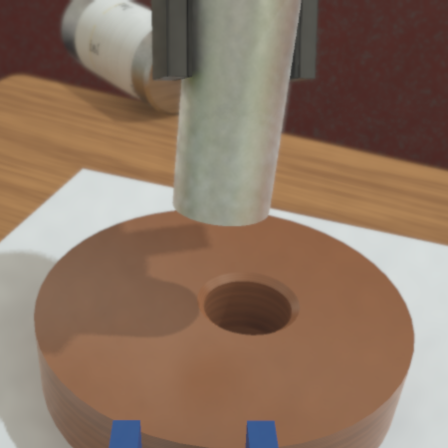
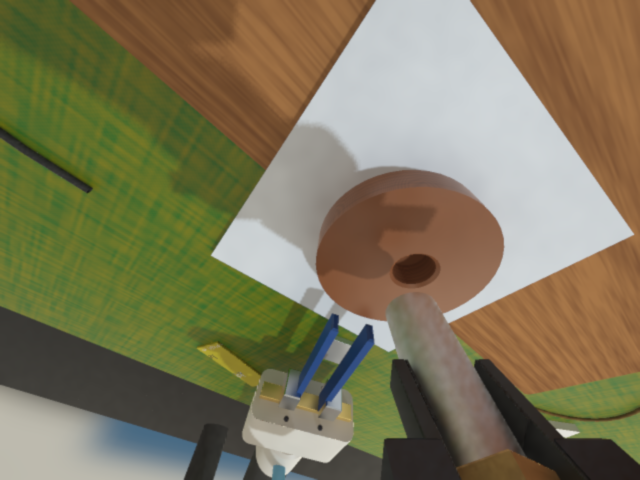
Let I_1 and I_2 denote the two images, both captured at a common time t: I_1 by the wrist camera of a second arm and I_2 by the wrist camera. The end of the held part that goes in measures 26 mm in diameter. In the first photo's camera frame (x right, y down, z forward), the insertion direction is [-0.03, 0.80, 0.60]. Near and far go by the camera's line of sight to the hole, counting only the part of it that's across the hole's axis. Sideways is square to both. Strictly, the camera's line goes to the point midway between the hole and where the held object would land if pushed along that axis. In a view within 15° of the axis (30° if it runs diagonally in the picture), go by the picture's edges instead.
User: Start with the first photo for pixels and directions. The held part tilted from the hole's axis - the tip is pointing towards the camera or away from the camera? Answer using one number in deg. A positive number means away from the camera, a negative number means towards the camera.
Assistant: -8

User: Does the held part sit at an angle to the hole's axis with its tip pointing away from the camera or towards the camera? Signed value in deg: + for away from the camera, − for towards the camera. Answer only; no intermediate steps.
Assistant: -8

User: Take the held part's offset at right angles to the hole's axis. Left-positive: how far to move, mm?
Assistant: -10.3 mm

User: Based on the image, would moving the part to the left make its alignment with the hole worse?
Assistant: Yes

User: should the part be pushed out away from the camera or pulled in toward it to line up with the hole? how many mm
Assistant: pushed out away from the camera, 1.4 mm

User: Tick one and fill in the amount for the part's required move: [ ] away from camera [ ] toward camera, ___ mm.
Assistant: Away from camera, 1.4 mm

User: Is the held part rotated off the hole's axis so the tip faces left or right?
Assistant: Left

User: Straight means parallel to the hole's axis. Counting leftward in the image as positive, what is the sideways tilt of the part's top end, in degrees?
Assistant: -2°

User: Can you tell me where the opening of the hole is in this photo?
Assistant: [248, 301]

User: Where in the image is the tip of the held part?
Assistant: [220, 206]

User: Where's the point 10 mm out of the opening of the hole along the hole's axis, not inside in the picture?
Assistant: [251, 274]

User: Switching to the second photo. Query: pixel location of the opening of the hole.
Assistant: [414, 272]

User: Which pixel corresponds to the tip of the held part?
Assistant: [410, 311]

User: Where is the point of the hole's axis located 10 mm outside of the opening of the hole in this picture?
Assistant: [418, 283]

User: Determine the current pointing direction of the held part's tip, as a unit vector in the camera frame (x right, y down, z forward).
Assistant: [0.00, -0.50, 0.87]

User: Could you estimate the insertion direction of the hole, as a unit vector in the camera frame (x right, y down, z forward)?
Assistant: [0.08, -0.60, 0.80]

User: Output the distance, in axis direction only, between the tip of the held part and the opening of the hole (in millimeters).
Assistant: 32.3 mm

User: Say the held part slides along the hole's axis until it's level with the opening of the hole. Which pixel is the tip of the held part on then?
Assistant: [399, 267]

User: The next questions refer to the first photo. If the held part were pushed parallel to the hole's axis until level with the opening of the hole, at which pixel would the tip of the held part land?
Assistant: [213, 301]
